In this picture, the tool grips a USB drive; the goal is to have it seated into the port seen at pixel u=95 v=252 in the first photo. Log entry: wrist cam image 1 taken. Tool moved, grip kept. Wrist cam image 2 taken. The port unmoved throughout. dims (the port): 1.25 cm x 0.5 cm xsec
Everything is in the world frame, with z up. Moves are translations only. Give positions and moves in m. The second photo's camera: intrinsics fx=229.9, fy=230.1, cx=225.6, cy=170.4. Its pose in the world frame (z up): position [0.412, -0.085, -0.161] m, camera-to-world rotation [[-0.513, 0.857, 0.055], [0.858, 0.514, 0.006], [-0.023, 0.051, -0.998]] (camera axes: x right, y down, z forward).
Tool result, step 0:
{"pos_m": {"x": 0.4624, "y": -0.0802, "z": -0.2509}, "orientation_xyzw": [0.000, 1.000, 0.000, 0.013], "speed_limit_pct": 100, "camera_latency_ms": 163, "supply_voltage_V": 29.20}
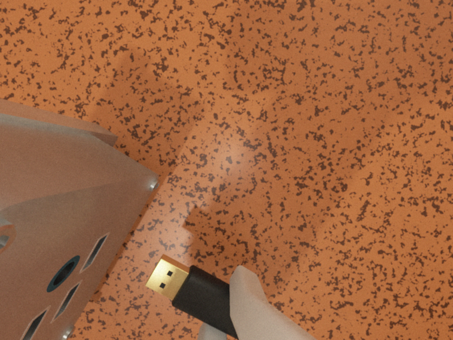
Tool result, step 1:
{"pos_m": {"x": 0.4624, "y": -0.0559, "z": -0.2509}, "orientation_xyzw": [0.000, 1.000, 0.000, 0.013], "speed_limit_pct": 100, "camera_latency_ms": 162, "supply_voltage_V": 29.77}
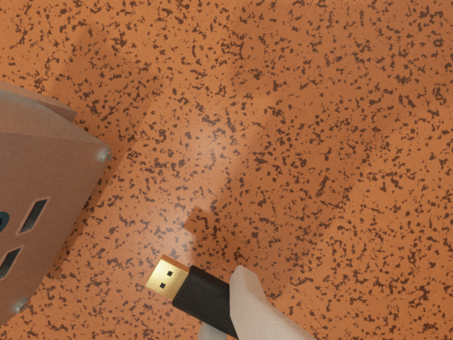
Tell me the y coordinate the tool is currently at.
-0.0559 m

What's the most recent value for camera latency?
162 ms
